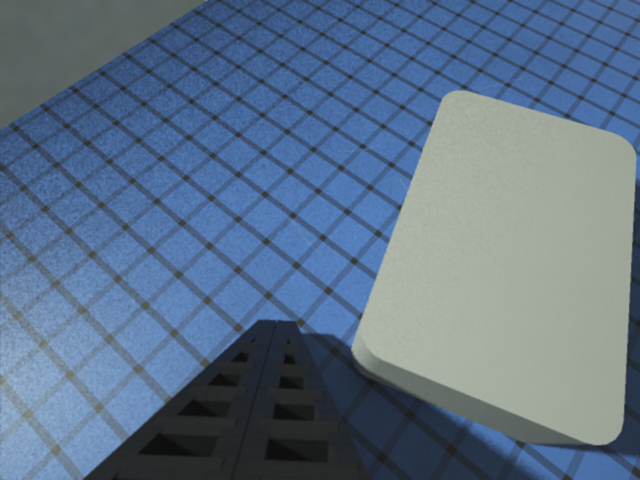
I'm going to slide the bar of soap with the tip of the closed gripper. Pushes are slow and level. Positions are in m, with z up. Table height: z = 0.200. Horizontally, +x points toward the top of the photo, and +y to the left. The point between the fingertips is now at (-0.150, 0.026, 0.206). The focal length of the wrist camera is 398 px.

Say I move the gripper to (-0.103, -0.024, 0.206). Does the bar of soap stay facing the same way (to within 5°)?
No
